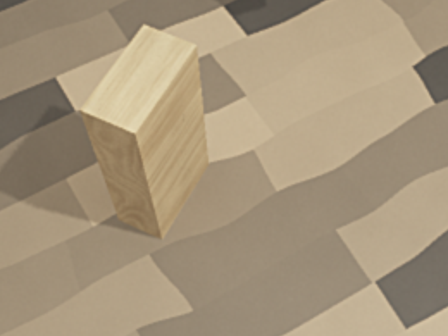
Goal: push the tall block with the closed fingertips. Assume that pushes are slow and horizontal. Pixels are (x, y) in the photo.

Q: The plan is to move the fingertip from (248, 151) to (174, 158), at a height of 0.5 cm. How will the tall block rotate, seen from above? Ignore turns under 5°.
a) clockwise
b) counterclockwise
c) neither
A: b

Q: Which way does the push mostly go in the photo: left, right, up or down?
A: left
